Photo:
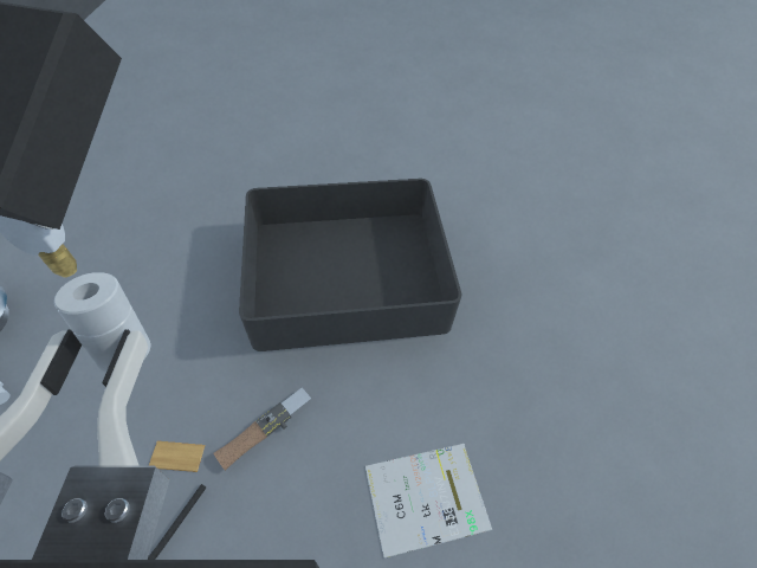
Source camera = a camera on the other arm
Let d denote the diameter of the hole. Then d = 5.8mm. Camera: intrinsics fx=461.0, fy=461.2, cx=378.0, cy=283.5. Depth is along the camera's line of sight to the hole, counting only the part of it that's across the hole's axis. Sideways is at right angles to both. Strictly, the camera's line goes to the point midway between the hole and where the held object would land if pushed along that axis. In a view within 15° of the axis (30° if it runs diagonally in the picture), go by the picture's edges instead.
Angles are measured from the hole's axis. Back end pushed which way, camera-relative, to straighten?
Toward the camera.
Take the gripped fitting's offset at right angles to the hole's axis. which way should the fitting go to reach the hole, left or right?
right
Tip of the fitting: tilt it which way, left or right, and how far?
6° to the left
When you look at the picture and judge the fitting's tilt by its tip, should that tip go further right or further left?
The tip should go further left.
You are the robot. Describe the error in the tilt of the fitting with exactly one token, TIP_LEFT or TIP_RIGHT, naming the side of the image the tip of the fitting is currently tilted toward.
TIP_RIGHT
